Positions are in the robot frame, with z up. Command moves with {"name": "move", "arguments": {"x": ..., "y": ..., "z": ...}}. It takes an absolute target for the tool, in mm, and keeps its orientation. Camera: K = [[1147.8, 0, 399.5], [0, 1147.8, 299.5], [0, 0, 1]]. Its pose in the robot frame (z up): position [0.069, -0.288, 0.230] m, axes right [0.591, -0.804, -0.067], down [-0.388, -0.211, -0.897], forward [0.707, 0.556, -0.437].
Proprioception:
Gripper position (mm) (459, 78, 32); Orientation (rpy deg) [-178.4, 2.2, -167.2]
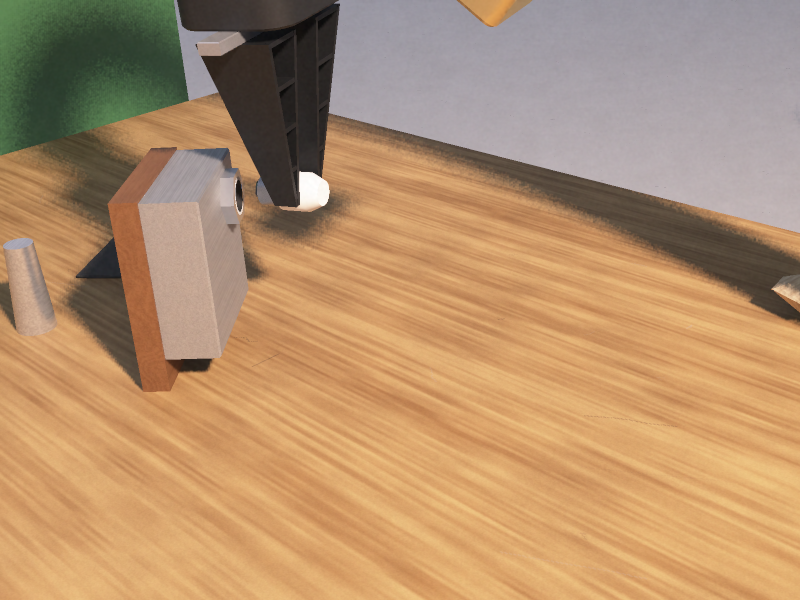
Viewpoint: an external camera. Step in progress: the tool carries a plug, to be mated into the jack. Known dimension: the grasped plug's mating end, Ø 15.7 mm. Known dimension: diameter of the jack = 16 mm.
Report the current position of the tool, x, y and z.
(459, 78, 32)
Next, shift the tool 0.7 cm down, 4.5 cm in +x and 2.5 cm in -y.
{"name": "move", "arguments": {"x": 504, "y": 53, "z": 25}}
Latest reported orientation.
[-178.4, 2.2, -167.2]
